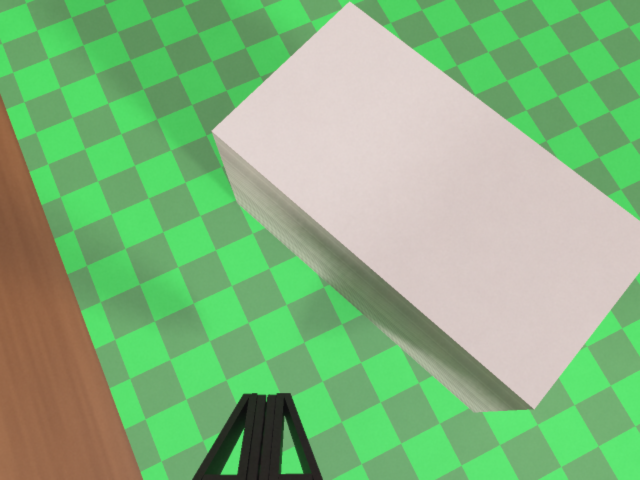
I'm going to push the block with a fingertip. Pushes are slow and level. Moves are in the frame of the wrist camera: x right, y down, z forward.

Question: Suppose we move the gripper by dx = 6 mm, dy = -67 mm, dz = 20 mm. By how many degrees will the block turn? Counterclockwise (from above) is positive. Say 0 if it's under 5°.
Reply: -33

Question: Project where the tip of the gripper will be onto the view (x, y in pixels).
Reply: [298, 108]

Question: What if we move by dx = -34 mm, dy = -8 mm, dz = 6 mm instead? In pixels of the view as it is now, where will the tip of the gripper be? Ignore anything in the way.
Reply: [116, 362]

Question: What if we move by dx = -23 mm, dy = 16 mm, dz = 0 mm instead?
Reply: [159, 476]

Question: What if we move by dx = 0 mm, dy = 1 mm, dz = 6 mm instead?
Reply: [269, 401]
